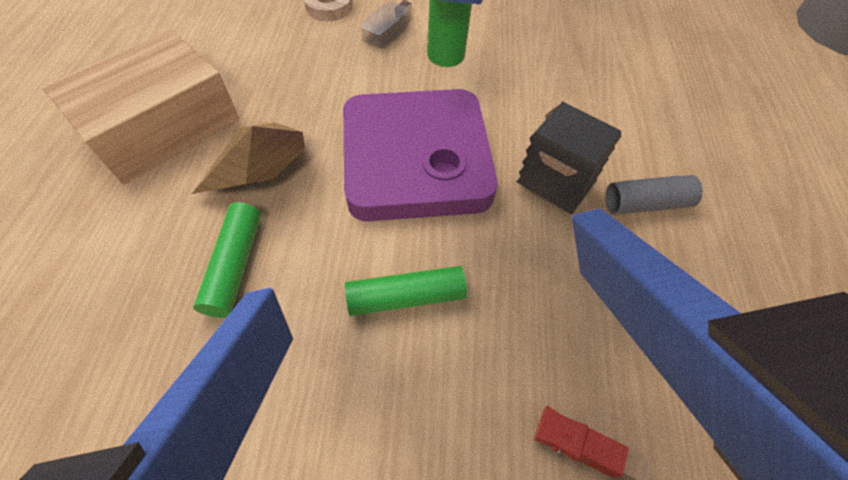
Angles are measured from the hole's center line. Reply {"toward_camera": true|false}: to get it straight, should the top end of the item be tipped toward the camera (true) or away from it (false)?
{"toward_camera": false}
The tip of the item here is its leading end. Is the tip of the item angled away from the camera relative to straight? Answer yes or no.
yes
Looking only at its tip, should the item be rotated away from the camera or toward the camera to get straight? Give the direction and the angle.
Toward the camera, 3°
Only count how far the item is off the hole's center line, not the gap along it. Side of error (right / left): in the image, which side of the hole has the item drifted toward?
Left
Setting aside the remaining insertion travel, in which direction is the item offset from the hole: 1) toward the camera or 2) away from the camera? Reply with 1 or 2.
2
